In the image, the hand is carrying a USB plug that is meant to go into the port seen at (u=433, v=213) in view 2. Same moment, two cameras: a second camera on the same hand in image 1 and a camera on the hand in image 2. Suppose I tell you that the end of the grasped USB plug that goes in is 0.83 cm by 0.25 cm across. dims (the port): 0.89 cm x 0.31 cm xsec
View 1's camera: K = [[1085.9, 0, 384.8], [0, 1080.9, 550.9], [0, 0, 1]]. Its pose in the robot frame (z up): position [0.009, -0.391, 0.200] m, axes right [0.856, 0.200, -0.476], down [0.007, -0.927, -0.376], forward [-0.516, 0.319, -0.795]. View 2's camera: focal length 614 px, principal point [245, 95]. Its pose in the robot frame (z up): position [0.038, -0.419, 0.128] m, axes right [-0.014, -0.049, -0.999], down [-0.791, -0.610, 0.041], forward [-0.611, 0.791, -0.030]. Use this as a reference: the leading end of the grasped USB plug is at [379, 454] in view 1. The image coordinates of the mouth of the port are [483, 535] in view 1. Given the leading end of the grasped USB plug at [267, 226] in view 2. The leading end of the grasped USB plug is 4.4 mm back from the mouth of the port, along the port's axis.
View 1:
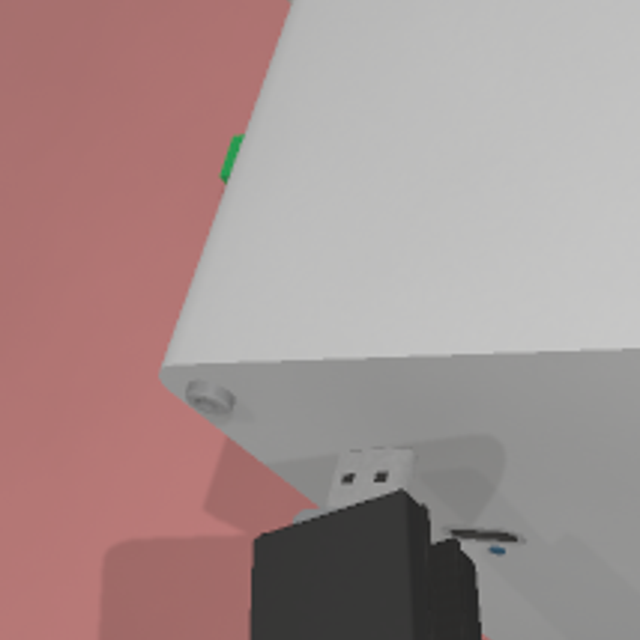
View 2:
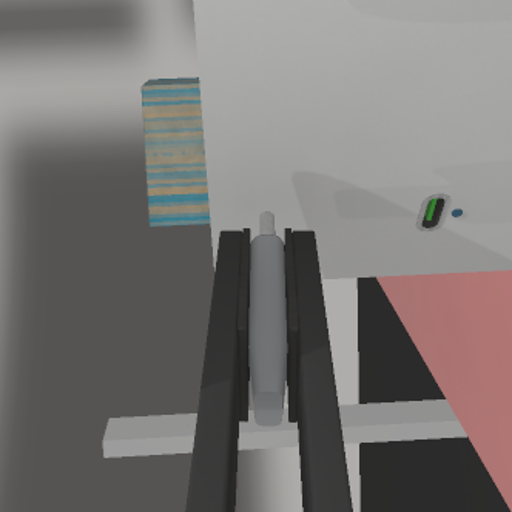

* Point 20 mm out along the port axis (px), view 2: [468, 314]
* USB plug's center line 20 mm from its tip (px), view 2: [267, 332]
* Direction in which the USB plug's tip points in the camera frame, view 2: [0.02, -0.60, 0.80]
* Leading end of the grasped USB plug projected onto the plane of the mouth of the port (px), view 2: [265, 206]
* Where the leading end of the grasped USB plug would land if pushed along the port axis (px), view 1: [391, 412]
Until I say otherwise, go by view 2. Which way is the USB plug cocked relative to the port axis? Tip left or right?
Right
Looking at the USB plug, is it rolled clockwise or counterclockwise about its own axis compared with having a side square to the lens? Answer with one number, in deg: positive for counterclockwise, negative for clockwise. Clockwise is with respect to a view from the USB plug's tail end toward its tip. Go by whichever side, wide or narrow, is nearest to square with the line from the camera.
0
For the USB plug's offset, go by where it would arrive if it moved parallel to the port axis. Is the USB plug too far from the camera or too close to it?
Too close to the camera, by 11.3 mm.
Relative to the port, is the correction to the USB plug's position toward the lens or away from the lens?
Away from the lens
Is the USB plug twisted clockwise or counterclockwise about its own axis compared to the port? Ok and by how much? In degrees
1 degree counterclockwise
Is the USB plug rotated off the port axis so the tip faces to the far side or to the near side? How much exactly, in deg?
5 degrees to the far side
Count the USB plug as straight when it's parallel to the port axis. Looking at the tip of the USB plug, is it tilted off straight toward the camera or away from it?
Away
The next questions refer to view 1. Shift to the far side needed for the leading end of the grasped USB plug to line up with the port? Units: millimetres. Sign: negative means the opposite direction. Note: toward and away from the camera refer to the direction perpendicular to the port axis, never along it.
28.5
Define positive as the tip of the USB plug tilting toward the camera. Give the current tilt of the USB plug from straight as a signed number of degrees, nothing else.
-6
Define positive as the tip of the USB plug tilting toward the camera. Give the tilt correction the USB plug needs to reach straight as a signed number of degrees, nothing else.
6
